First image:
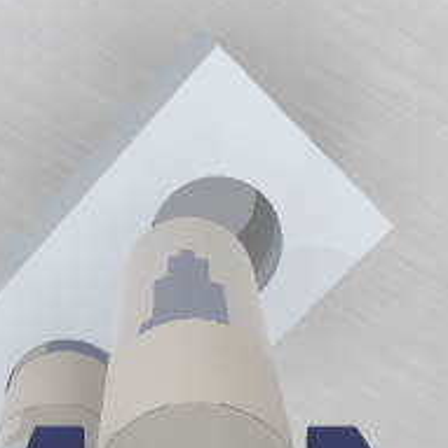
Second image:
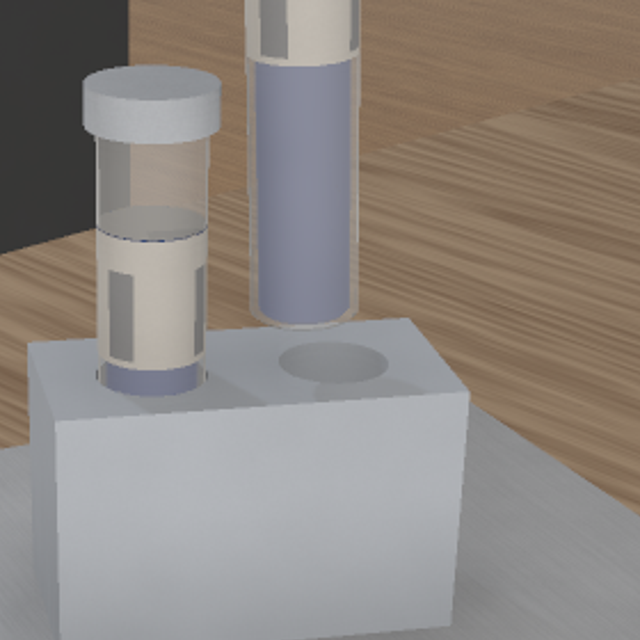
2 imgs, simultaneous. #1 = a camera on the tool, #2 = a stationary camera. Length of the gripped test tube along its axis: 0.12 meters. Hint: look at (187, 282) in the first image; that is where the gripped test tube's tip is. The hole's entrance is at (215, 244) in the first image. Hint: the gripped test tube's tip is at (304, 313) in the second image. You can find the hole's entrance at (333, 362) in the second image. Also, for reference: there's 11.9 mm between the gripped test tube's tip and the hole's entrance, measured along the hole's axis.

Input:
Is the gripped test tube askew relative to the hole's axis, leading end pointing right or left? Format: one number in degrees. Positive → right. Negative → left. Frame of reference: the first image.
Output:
2
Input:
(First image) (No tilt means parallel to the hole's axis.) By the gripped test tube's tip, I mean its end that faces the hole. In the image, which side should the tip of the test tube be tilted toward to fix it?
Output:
Left
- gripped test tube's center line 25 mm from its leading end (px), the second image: (303, 207)
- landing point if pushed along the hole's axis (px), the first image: (184, 267)
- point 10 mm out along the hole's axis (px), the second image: (335, 321)
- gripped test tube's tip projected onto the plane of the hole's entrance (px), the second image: (302, 361)
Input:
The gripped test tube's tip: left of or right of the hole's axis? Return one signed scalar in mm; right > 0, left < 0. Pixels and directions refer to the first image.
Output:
-5.8
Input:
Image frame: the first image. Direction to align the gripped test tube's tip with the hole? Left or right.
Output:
right
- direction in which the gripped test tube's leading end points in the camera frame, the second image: [0.04, 0.88, 0.48]
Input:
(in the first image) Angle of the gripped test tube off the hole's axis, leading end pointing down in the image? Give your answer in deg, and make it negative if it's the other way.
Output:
-2
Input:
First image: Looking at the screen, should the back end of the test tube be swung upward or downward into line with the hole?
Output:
upward
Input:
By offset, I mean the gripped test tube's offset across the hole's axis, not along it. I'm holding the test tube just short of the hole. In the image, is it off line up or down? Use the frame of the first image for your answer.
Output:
down
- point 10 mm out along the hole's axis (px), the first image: (219, 256)
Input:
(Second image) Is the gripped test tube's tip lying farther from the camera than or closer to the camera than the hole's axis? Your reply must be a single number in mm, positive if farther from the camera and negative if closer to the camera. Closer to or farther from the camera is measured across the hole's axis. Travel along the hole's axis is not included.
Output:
-0.6
